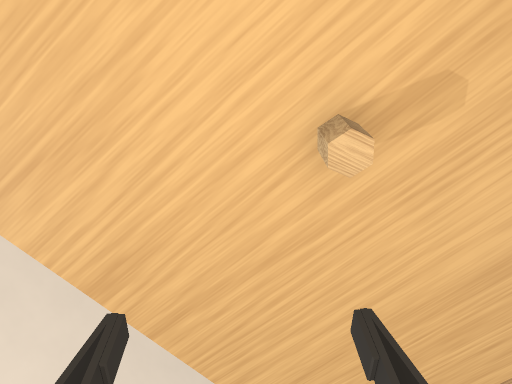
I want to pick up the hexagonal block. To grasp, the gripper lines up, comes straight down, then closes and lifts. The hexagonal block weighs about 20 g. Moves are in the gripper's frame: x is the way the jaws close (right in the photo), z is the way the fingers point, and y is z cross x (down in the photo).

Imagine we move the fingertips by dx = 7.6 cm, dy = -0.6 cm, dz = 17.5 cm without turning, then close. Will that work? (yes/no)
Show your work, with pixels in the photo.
Open fingertips: (295, 134) and (389, 134)
Their height above the table: 1.7 cm
Way in: clear.
The fingers overlap it by 2.2 cm from their tips.
Width at the pads: 3.2 cm
Once gripped, the pads press on it head-on.
Weight: about 20 g
Center of mass: (343, 145), 0.8 cm horizontally from the middle of where it's gripped
The pads can hold that.
Answer: yes
